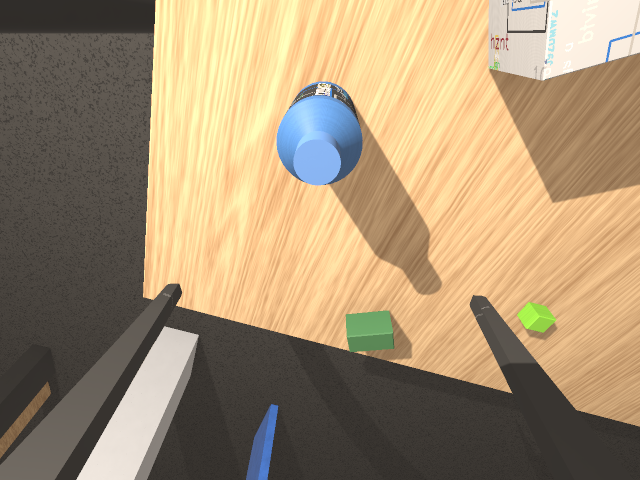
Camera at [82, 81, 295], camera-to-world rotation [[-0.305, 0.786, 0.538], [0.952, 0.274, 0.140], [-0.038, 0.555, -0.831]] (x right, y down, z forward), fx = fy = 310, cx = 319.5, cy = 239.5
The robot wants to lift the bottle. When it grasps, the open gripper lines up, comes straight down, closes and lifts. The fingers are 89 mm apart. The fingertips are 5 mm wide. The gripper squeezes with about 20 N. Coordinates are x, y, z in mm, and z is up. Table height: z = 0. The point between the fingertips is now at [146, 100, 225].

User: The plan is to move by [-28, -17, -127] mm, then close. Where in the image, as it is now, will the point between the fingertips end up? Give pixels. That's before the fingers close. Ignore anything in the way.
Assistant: [317, 102]

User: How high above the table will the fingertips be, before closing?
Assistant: 98 mm

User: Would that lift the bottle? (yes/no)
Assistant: no

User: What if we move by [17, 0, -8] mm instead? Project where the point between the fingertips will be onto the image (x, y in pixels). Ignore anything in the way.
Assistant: [310, 311]

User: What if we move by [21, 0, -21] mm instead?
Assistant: [309, 293]

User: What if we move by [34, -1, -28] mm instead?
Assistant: [300, 302]

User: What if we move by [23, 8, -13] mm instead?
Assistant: [327, 316]
